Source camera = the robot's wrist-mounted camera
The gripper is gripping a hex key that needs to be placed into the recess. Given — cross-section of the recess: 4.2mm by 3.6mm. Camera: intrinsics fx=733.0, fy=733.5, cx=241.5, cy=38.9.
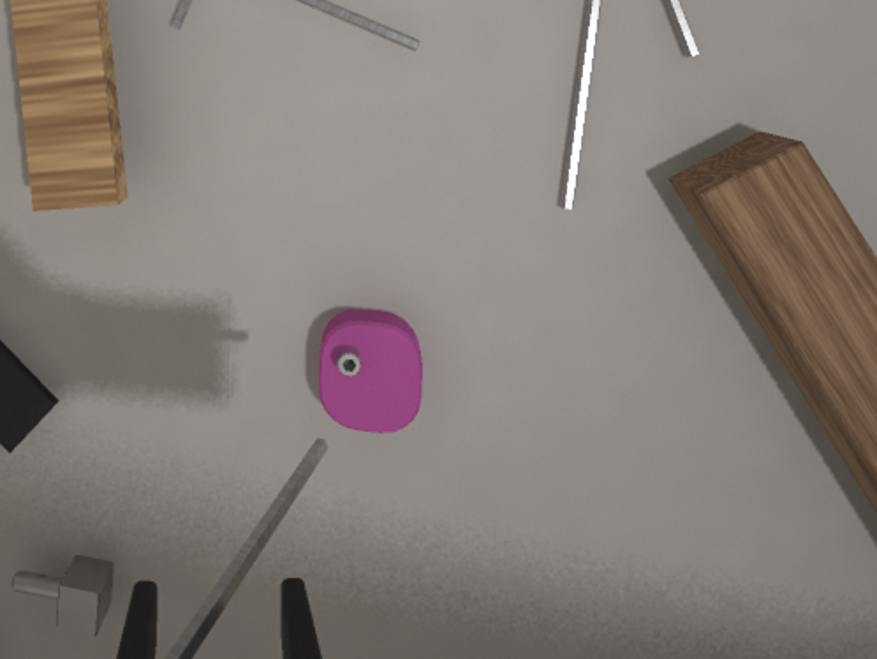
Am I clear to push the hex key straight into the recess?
Not yet. Tilt the hex key's rear end 16° to the right, pivoting on its tip. Shift the hex key 6 mm to the right and 1 mm toward the viewer. Then guide it straight in.
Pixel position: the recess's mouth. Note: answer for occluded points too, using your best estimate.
[349, 365]
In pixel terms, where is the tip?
[321, 444]
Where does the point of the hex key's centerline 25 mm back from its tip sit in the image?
[281, 504]
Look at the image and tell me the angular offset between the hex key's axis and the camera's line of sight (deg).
35°
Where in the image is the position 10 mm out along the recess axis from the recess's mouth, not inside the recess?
[348, 381]
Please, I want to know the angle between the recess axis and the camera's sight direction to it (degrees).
24°
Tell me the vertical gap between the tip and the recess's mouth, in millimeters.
44 mm
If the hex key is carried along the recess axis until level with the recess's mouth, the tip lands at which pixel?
[329, 364]
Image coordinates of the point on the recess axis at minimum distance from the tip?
[345, 446]
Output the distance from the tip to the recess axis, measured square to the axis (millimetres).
6 mm
